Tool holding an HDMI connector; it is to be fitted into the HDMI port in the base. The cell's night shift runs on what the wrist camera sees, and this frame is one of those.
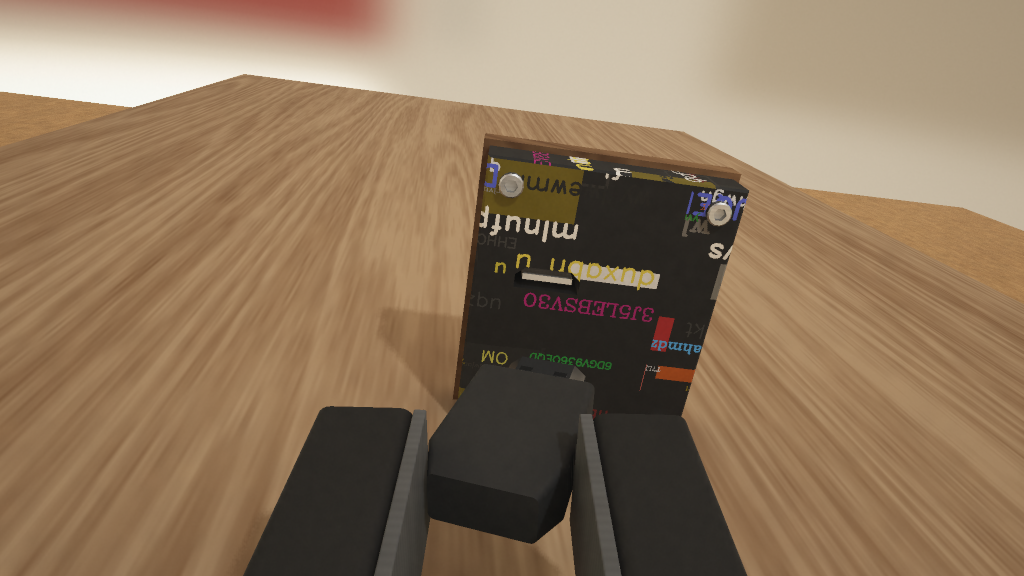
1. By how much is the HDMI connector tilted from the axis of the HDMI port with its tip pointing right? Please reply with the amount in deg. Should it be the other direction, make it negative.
16
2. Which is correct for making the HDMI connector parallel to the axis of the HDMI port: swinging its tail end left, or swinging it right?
right
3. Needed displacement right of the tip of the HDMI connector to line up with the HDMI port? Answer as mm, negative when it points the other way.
2.1
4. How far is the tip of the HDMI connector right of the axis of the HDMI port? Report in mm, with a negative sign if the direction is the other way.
-2.1
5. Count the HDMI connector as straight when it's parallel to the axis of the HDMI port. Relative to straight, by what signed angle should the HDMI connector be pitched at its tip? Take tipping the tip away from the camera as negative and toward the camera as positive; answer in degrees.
+5°
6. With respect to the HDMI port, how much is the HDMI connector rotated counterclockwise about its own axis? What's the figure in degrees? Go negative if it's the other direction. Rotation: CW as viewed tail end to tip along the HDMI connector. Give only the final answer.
6
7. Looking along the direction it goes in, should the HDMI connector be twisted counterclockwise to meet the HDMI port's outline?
No.
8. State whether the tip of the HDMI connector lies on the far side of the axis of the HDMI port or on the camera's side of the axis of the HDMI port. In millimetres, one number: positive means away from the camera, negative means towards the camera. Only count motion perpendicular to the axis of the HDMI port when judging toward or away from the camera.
6.0
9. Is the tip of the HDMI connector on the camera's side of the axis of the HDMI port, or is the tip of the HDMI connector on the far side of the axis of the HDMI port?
far side
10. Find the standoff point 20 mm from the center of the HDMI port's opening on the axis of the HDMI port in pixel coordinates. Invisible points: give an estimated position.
(553, 321)
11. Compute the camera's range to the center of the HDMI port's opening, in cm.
13.4 cm
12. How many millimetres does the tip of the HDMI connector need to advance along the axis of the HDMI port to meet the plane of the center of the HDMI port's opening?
27.6 mm
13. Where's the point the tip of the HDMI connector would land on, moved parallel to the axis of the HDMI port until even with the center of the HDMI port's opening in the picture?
(541, 305)
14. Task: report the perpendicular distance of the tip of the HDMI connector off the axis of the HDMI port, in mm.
6.4 mm
